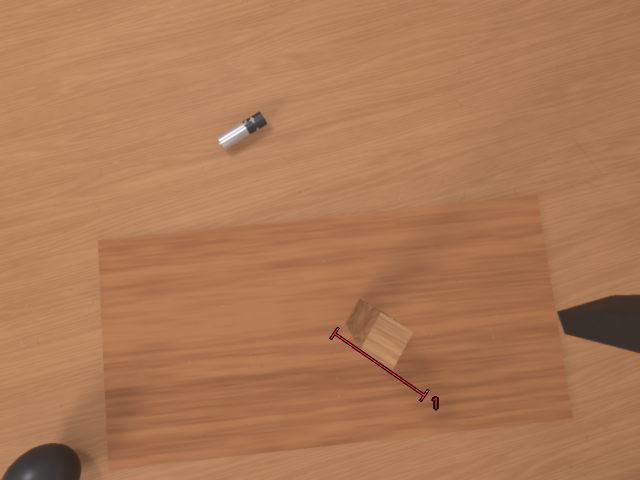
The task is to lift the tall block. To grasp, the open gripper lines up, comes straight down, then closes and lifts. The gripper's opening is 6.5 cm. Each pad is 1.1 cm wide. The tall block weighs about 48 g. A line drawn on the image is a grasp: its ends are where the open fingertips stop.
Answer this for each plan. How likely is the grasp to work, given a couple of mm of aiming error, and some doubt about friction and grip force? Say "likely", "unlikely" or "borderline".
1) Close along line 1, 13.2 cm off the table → unlikely
